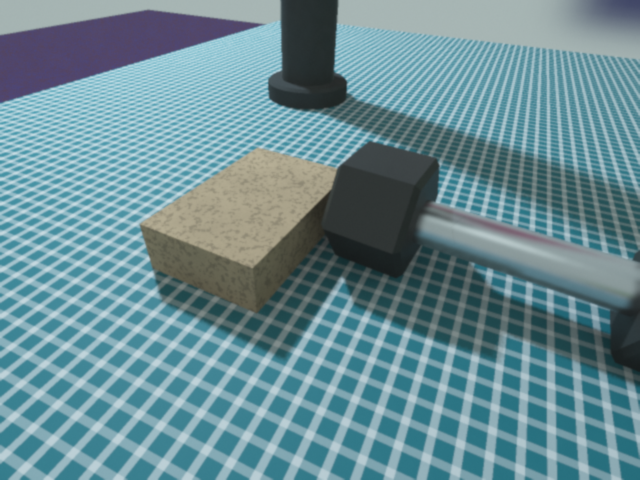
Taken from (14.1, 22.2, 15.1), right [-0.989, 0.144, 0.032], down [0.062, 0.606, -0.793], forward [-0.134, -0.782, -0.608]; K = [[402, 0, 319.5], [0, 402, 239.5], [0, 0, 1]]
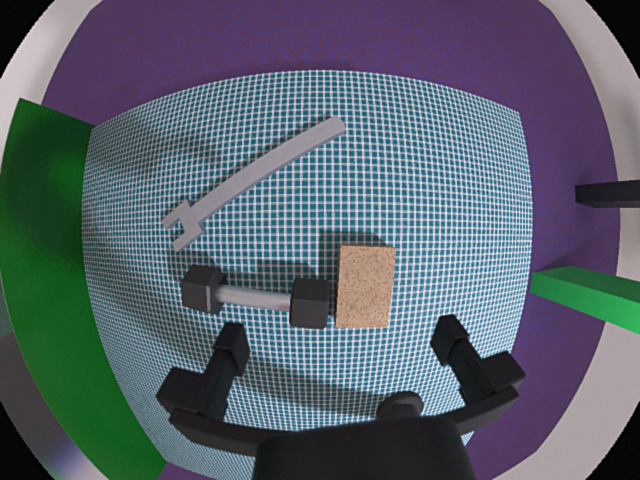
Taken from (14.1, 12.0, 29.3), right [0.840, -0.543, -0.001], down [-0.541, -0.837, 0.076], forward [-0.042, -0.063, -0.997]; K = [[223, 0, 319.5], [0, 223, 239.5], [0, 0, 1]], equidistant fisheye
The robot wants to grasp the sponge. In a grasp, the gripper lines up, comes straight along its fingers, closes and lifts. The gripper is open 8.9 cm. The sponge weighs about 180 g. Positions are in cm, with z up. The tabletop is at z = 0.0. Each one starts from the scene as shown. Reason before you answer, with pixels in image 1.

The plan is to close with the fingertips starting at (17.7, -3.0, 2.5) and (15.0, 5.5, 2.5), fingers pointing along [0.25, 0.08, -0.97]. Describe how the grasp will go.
Open fingertips: (206, 164) and (246, 238)
Their height above the table: 2.5 cm
Way in: a finger hits the sponge at (272, 234).
Answer: A finger hits the sponge on the way in.

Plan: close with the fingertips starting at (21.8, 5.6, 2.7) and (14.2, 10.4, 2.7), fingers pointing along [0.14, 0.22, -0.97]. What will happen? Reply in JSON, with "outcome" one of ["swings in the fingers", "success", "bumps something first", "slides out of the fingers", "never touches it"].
Open fingertips: (105, 245) and (266, 303)
Their height above the table: 2.7 cm
Way in: clear.
Between the pads: nothing. They close 0.4 cm to the side of it.
Answer: {"outcome": "never touches it"}
